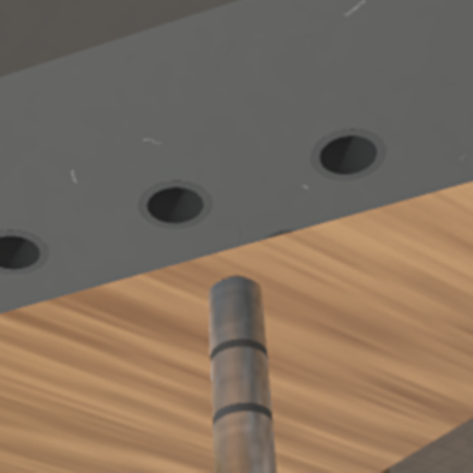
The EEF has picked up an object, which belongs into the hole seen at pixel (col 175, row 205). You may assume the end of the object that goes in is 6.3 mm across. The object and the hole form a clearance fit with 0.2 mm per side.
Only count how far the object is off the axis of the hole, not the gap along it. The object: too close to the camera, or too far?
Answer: Too far

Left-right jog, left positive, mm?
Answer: 7 mm
